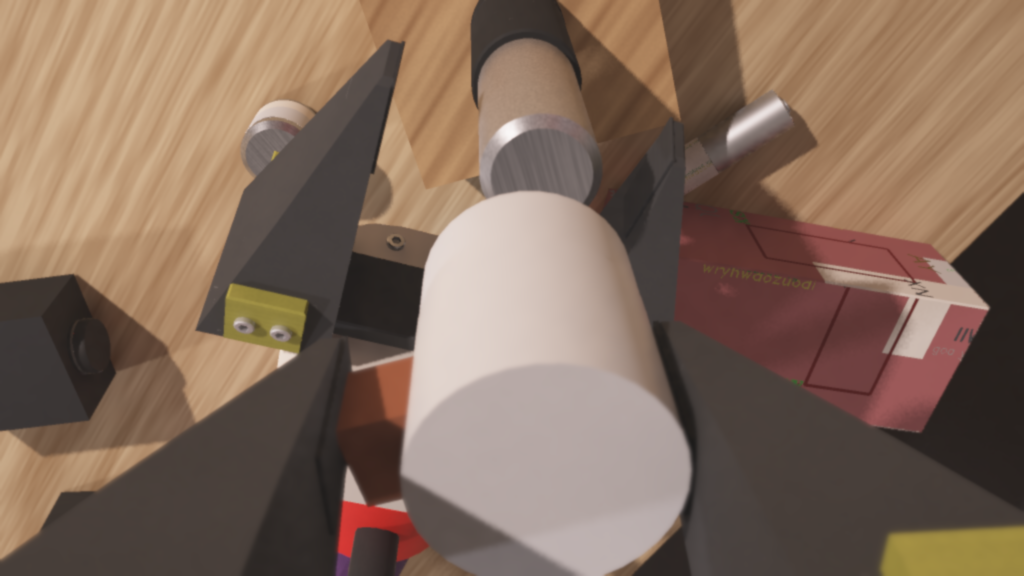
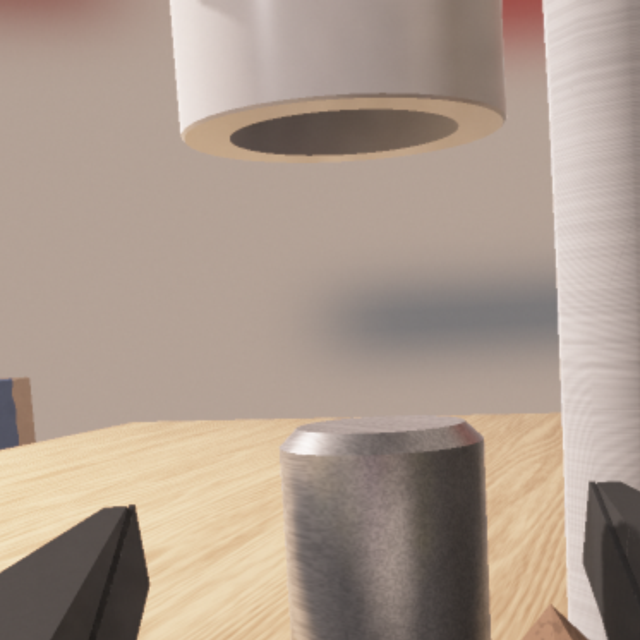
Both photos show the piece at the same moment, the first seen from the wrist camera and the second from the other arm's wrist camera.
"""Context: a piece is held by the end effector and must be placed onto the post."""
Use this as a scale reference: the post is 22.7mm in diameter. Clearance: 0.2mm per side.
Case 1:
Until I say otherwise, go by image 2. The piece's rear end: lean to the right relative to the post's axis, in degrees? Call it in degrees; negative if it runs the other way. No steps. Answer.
-1
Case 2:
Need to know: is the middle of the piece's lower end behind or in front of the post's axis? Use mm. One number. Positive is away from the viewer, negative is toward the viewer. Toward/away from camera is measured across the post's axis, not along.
-6.4
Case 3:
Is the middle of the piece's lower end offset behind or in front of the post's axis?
in front
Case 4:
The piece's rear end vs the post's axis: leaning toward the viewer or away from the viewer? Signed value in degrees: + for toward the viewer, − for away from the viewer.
-1
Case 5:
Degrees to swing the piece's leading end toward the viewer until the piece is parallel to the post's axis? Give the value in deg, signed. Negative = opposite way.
-1
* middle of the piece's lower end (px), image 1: (527, 286)
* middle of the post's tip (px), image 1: (541, 177)
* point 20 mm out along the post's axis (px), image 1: (549, 226)
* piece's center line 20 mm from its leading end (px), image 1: (534, 357)
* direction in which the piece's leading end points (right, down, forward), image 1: [-0.03, -0.50, 0.86]
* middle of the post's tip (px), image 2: (380, 423)
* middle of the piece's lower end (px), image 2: (344, 134)
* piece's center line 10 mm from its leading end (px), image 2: (338, 31)
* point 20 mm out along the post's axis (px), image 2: (371, 239)
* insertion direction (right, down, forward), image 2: [0.05, 0.99, 0.14]
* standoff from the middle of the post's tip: 30.0 mm
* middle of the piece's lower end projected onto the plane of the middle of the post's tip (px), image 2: (359, 430)
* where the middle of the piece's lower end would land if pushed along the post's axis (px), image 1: (519, 205)
